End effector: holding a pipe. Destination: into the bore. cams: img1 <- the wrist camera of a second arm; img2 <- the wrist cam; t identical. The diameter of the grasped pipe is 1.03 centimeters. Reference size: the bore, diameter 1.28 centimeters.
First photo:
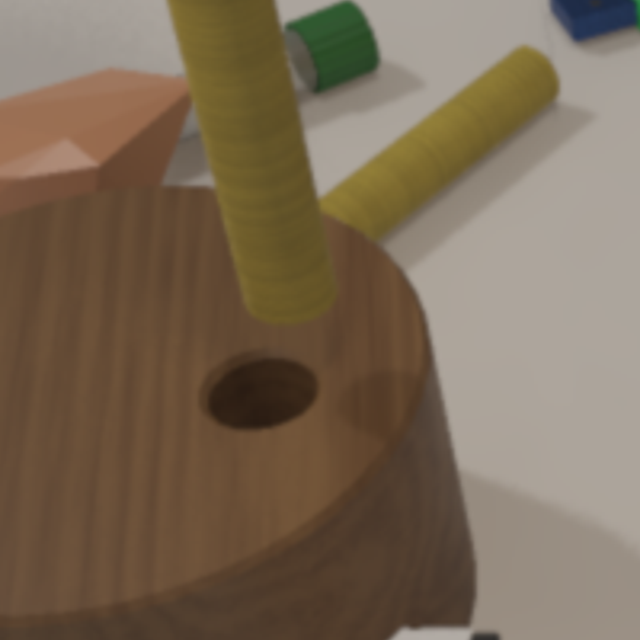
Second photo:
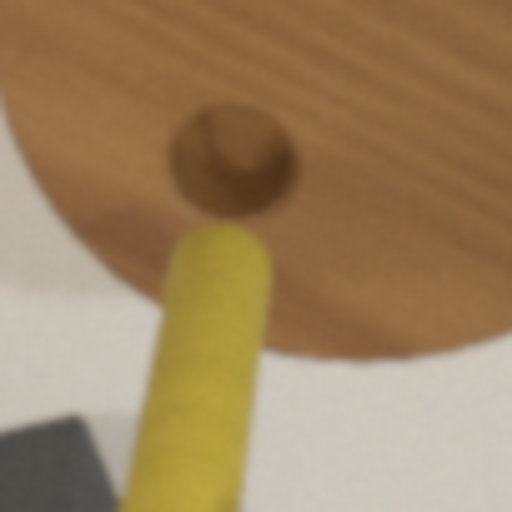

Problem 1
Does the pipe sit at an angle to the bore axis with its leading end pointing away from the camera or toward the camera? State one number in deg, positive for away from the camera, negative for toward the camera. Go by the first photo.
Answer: +3

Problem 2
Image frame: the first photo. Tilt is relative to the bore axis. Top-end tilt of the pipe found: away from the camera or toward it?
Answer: The top end is tilted 3° toward the camera.

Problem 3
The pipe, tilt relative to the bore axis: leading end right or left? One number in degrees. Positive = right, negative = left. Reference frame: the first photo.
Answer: -1

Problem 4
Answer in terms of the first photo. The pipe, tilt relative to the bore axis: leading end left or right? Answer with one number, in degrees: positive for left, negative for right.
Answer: +1

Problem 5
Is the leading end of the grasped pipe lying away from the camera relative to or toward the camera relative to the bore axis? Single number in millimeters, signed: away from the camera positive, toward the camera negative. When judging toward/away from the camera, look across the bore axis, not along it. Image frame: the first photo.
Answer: +1.1

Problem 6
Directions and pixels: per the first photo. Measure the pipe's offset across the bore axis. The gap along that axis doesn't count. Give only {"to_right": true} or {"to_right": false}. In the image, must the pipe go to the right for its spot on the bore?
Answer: {"to_right": false}

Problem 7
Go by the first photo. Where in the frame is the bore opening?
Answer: [261, 388]

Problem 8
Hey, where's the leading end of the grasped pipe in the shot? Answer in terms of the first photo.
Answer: [291, 294]

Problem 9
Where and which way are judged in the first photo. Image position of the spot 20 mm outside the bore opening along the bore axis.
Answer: [220, 246]

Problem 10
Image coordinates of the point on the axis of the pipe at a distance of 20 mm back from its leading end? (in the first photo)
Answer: [256, 146]

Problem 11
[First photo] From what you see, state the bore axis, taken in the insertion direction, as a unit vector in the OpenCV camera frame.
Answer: [0.05, 0.66, 0.75]

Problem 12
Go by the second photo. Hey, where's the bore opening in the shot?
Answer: [231, 168]

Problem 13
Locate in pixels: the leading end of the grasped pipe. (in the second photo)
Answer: [220, 270]

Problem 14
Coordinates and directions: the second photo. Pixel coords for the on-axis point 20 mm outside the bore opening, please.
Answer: [226, 261]

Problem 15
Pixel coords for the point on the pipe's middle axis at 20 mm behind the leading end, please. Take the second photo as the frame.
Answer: [203, 374]

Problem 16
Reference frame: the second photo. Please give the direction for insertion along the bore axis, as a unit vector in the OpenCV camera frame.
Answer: [0.02, -0.63, 0.77]

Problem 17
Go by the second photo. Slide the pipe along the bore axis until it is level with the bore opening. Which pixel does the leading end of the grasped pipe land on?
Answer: [223, 220]

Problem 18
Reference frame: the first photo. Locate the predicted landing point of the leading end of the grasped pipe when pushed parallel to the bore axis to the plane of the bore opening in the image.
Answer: [311, 369]
